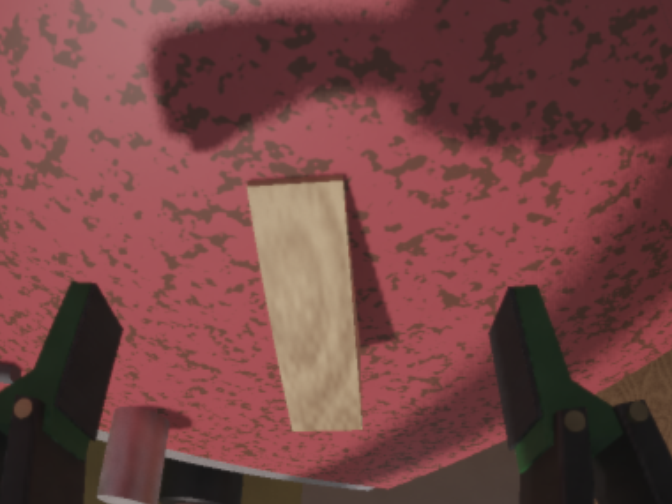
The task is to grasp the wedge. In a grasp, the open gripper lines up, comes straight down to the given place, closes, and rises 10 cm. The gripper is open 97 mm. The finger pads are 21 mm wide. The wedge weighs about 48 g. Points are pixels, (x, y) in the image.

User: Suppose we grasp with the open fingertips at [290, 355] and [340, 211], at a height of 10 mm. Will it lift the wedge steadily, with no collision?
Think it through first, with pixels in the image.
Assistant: Way in: a finger hits the wedge at [306, 428].
Answer: No.
